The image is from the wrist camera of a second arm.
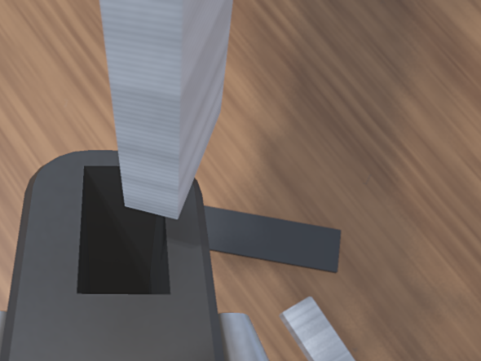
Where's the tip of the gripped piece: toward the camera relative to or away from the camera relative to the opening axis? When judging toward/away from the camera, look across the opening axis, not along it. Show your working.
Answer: Tip at (174, 161), opening at (123, 224)
Gap along the axis ≈ 6.8 mm
Pushed straight in, it lands at (169, 204)
Its miss has a component of 23.4 px away from the camera
Scale that way ≈ 5.97 px/mm
Offset = 23.4 / 5.97 = 3.9 mm
=> Away
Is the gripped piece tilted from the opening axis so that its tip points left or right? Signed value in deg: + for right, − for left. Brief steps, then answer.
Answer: Tip at (174, 161)
10 mm back along its center line: (175, 88)
If it were straight, that would be at (185, 80)
The difference has a component of 9.4 px left
At about 10.39 px/mm, that's 9.4 / 10.39 = 0.9 mm
Its rear end leans asin(0.9 / 10) = 5° that way, so its tip points right
=> 5
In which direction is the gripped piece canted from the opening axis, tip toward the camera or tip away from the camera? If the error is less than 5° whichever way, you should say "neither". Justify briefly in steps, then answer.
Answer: If it were straight, the gripped piece would be seen about 50° from end-on
It's seen about 43° from end-on
Its rear end leans 50 - 43 = 7° toward the camera, so its tip points away from the camera
=> Away
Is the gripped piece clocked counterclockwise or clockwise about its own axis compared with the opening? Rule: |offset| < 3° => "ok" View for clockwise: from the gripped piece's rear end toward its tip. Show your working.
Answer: Across its tip, its midline runs from (156, 156) to (194, 165)
Matched to the opening, that would run from (154, 162) to (194, 159)
So it's rolled about 21° clockwise
=> Clockwise
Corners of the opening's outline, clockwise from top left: (83, 165), (161, 166), (170, 294), (76, 293)
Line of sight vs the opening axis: 43°
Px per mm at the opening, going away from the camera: 6.2
